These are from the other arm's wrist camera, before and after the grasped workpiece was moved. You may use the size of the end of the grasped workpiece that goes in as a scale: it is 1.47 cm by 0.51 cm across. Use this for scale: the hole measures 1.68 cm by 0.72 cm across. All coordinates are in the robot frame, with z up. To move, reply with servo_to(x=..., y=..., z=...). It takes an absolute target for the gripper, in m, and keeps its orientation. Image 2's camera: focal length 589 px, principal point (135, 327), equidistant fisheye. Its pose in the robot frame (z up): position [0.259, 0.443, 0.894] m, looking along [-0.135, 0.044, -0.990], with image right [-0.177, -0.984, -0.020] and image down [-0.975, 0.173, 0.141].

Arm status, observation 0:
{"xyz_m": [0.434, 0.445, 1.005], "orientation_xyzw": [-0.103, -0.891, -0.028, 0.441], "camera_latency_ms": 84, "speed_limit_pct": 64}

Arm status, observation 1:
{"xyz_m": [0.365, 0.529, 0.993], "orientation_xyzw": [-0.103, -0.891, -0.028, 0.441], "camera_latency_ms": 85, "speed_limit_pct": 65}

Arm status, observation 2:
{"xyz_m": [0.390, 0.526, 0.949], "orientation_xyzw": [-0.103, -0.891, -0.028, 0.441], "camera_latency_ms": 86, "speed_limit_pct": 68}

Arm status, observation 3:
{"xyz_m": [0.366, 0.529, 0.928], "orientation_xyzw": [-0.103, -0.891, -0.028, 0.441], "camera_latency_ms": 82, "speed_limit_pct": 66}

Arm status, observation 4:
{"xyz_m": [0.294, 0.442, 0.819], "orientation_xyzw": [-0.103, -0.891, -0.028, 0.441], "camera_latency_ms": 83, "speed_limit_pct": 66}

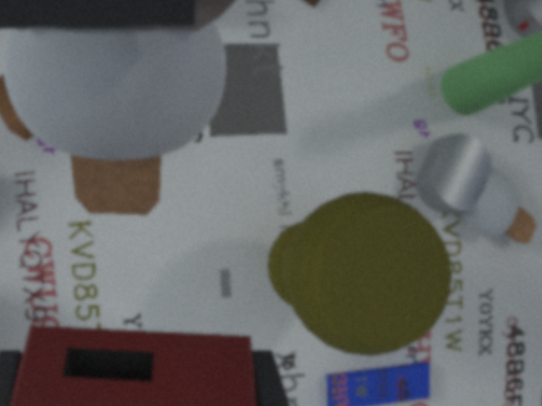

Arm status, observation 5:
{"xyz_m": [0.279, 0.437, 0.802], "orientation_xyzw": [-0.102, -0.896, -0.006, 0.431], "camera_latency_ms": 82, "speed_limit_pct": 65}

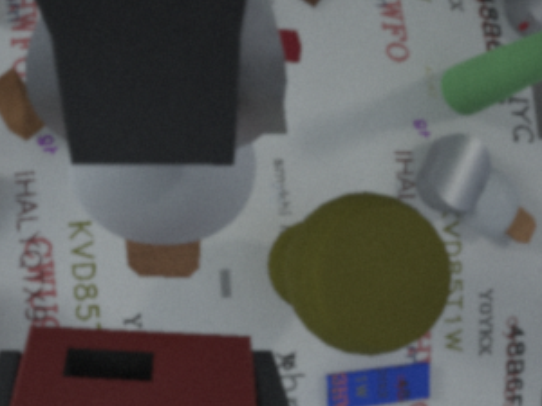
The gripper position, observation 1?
[0.365, 0.529, 0.993]
